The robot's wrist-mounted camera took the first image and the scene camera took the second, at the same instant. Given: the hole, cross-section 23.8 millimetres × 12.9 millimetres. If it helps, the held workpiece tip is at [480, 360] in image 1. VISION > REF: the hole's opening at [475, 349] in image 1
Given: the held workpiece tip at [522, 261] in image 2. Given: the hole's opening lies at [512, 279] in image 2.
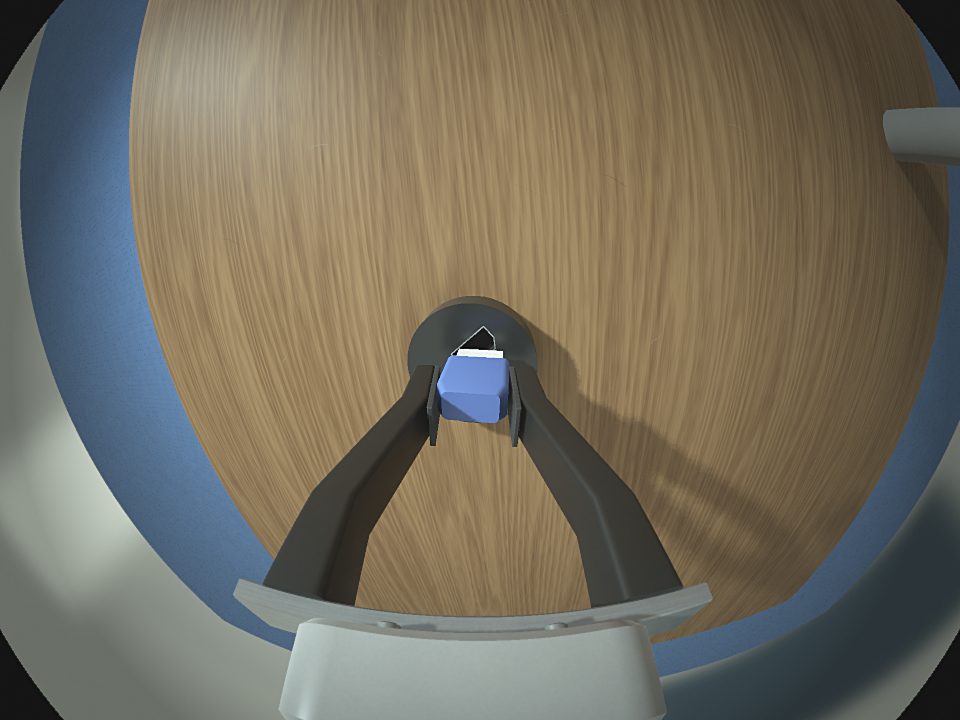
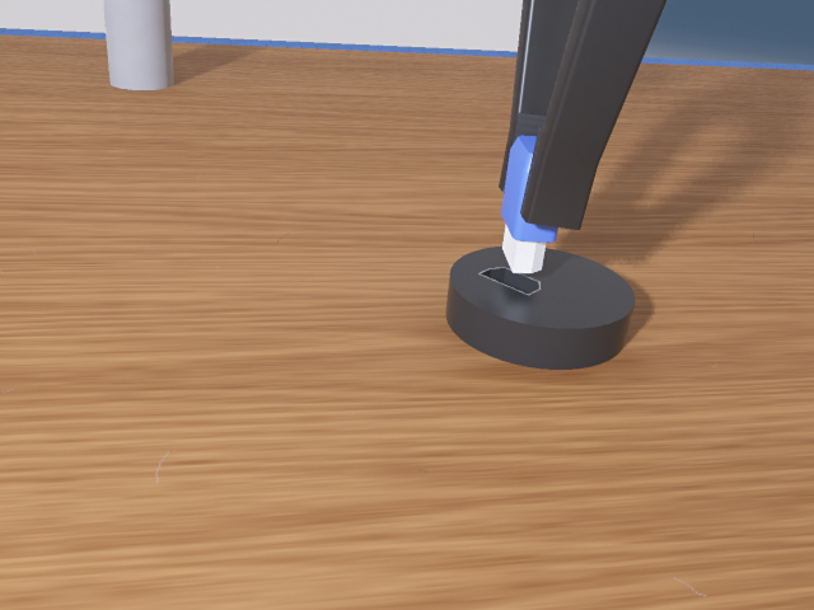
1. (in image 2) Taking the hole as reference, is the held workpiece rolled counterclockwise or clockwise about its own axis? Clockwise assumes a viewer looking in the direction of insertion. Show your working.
Across its tip, its midline runs from [507, 260] to [537, 261]
Matched to the hole, that would run from [513, 265] to [530, 257]
So it's rolled about 44° clockwise
So: Clockwise
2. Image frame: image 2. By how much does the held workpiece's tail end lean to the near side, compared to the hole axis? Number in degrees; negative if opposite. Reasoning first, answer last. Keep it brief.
If it were straight, the held workpiece would be seen about 66° from end-on
It's seen about 66° from end-on
Its tail end leans 66 - 66 = 0°
So: 0
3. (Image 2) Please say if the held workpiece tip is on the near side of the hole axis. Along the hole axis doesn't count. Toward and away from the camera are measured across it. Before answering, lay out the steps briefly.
Image 2: tip at [522, 261], hole at [512, 279]
Image 1: tip at [480, 360], hole at [475, 349]
Let g be the gap along the axis, d the offset away from image 2's camera, and s the offset to the right in image 2
s ≈ 2.5 mm
In image 2 it looks 7.8 mm out along the axis: 0.91 g + 0.42 d = 7.8
In image 1 it looks 4.3 mm across the axis (right is positive): 1.0 d - 0.02 s = 4.3
Solving: g = 6.6 mm, d = 4.4 mm
So: No
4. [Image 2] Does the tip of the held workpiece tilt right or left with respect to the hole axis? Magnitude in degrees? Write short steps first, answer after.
Tip at [522, 261]
10 mm back along its center line: [525, 238]
If it were straight, that would be at [525, 238]
The difference has a component of 0.0 px left
At about 2.53 px/mm, that's 0.0 / 2.53 = 0.0 mm
Its tail end leans asin(0.0 / 10) = 0° that way
So: 0 degrees
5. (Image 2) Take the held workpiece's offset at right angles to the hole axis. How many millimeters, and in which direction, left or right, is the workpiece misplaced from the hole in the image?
2.5 mm, right
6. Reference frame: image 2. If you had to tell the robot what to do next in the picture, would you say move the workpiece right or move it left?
I'd say move it left.
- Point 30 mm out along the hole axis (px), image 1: [468, 373]
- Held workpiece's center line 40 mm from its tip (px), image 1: [472, 397]
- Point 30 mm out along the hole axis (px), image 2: [523, 209]
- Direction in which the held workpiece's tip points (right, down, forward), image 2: [-0.08, 0.88, 0.47]
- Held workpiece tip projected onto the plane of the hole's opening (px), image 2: [519, 275]
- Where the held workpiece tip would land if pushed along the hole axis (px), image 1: [481, 355]
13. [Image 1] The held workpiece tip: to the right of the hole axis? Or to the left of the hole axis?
Right
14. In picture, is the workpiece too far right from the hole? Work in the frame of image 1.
Yes
